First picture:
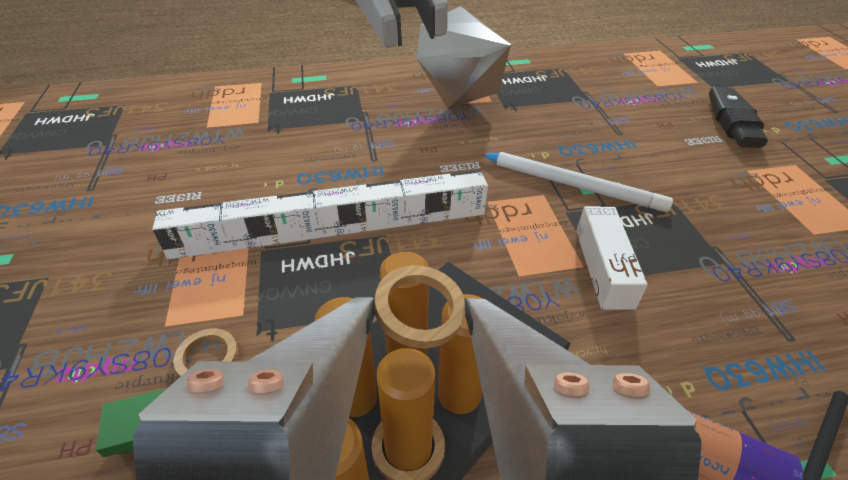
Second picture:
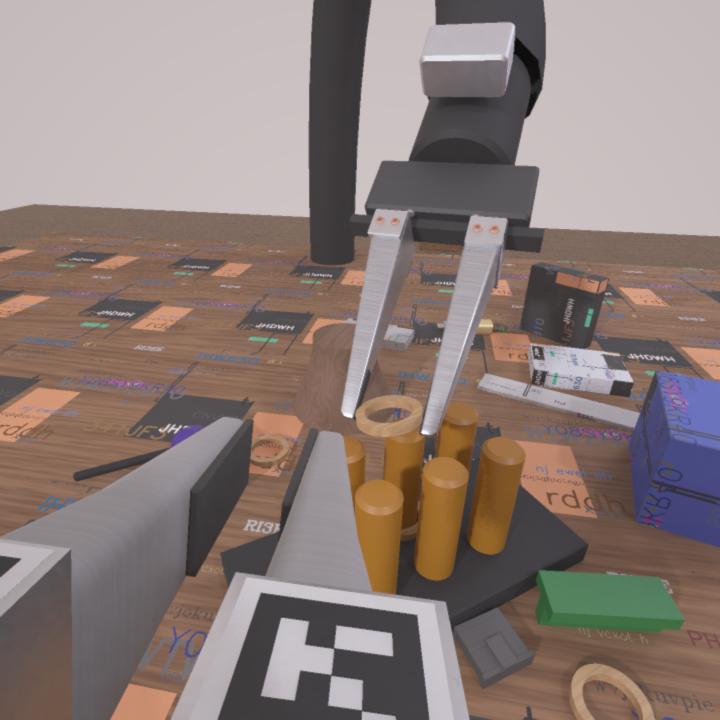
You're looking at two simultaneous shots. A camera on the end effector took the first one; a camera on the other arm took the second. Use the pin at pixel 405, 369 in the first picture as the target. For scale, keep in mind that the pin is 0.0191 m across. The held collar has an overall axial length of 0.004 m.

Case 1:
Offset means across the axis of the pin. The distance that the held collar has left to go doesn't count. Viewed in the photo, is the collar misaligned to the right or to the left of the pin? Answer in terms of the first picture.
Right

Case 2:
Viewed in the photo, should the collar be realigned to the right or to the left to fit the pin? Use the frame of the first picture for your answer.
Left

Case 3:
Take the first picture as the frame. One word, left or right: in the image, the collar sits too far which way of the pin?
right

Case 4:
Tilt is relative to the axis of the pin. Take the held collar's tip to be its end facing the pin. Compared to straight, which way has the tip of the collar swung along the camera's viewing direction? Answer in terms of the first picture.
Away from the camera

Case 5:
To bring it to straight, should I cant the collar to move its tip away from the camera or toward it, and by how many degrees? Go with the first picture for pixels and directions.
Tip toward the camera, 3.0°

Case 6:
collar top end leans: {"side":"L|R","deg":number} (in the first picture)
{"side":"R","deg":9.6}

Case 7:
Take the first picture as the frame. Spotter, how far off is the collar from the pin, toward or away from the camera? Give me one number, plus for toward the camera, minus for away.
-14 mm

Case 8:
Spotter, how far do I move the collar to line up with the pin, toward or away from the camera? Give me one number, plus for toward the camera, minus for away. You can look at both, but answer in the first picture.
+14 mm

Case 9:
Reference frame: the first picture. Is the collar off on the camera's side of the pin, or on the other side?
the other side
